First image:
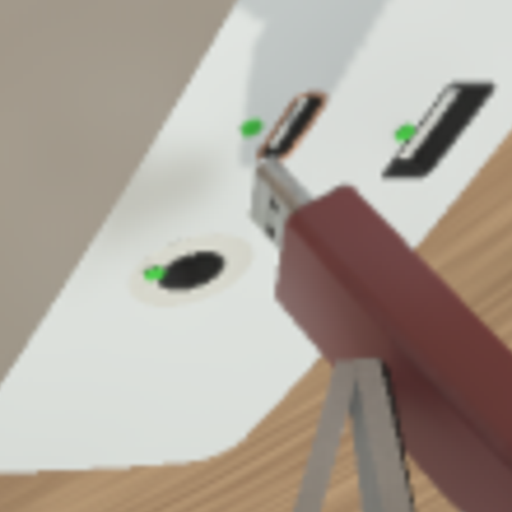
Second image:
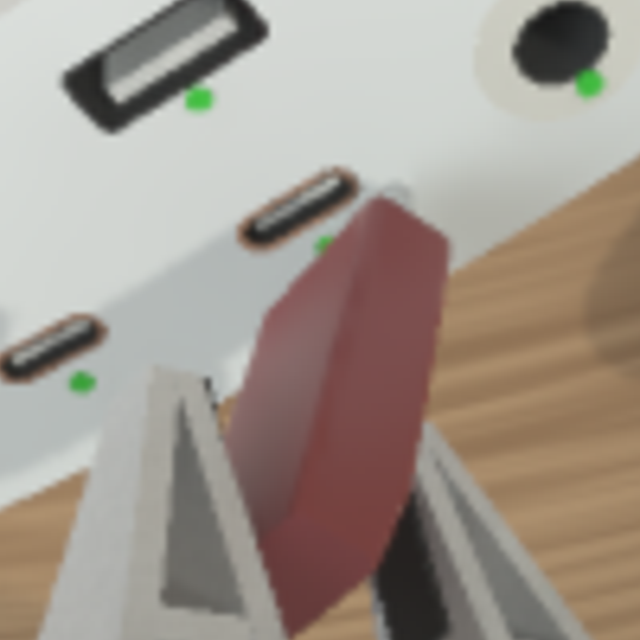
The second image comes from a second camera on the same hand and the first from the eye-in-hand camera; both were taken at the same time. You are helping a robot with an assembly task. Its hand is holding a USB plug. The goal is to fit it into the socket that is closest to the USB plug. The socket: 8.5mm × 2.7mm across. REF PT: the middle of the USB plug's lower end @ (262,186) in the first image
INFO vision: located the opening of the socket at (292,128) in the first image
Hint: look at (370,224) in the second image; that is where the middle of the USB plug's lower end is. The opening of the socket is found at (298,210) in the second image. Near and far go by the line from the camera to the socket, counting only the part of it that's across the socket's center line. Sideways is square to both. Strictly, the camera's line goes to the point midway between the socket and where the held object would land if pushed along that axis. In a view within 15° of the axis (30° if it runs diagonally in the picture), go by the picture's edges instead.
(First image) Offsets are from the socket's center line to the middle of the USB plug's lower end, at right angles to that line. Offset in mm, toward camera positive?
-1.9 mm
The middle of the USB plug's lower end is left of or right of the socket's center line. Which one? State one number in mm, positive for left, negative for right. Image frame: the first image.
4.3
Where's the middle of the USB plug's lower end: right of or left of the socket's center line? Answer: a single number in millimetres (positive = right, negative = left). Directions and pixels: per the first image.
-4.3
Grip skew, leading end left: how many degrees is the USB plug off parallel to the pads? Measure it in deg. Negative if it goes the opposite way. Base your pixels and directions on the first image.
29.4
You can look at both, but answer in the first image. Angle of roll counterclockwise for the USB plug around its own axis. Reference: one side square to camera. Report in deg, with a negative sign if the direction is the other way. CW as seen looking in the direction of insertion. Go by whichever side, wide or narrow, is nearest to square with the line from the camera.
-27.0
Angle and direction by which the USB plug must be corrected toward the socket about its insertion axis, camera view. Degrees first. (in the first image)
21.9° clockwise
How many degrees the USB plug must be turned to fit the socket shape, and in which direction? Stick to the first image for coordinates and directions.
21.9° clockwise
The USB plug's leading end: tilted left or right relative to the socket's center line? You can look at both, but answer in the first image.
left
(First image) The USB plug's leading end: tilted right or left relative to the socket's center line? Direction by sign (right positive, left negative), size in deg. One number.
-16.1
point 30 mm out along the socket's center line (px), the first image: (425,426)
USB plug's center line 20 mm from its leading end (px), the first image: (407,349)
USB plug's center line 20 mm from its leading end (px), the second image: (328,398)
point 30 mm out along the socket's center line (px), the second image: (343,529)
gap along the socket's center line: 3.1 mm
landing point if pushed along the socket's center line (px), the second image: (364,197)
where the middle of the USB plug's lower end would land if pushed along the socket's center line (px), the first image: (250,159)
